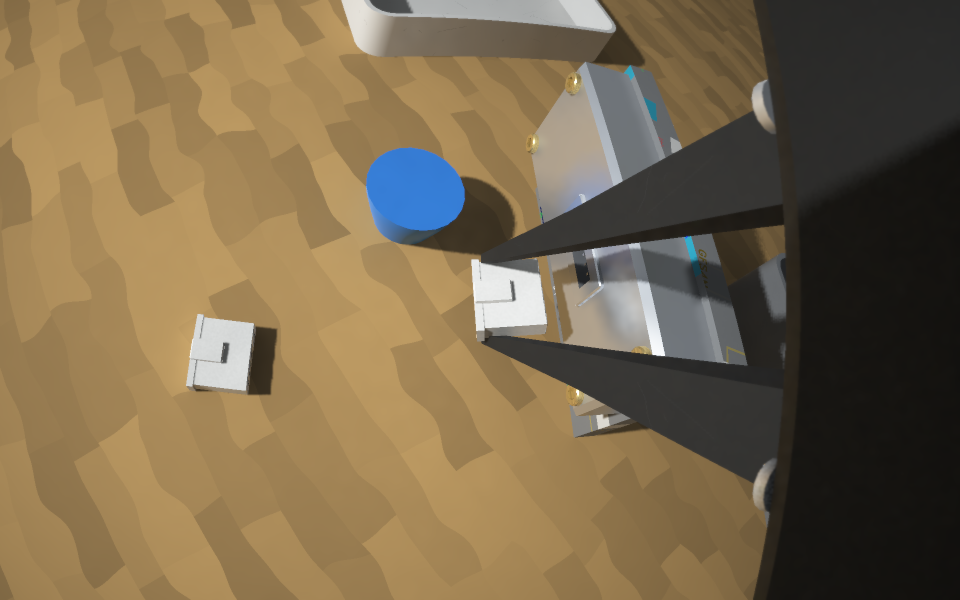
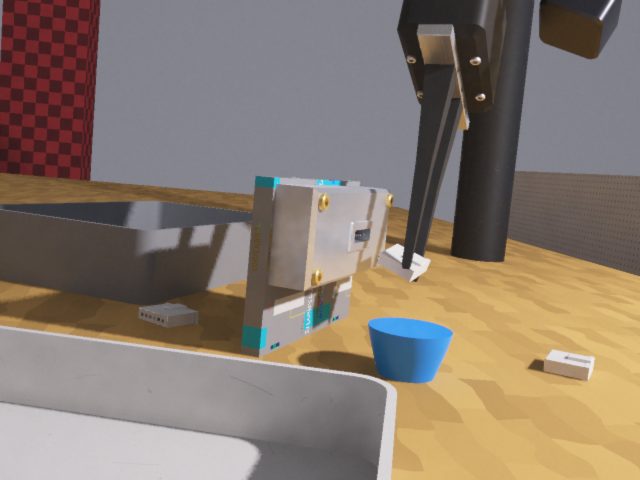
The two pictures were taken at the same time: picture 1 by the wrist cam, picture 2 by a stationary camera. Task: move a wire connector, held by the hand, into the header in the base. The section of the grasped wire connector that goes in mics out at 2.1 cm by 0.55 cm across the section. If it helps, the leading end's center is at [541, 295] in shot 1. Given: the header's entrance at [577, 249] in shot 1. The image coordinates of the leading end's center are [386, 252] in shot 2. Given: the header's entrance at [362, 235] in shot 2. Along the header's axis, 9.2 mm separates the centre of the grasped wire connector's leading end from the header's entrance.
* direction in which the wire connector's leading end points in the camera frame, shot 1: [1.00, -0.06, 0.03]

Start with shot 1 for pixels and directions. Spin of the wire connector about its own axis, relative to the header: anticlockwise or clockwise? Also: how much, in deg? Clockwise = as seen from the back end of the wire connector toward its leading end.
9.0 degrees anticlockwise

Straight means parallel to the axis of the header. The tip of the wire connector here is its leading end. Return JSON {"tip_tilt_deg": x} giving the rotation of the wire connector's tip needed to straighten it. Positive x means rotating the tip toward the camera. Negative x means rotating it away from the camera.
{"tip_tilt_deg": -18.2}

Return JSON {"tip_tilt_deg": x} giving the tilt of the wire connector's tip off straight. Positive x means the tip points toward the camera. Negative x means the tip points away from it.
{"tip_tilt_deg": 18.2}
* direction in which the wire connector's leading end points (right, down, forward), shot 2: [-0.82, -0.45, 0.36]

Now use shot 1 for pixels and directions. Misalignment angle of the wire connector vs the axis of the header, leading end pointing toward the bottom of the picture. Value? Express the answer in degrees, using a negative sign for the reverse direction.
-7.9

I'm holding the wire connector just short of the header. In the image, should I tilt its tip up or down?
Down
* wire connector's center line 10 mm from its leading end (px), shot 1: [505, 297]

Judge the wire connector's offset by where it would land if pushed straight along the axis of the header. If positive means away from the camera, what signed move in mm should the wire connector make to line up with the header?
-1.7 mm

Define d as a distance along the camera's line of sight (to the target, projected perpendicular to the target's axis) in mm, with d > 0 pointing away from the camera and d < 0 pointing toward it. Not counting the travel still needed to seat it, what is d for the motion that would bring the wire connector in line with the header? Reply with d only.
-1.7
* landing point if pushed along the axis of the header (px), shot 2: [368, 250]
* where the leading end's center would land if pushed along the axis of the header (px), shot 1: [570, 297]

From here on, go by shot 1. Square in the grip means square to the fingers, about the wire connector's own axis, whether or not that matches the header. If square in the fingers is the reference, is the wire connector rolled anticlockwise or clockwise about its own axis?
anticlockwise
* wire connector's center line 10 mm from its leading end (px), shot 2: [404, 262]

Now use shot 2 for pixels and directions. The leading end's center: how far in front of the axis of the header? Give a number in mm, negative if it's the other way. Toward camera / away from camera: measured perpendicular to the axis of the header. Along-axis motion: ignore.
-11.9

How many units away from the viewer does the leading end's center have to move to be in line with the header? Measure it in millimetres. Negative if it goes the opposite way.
-11.9
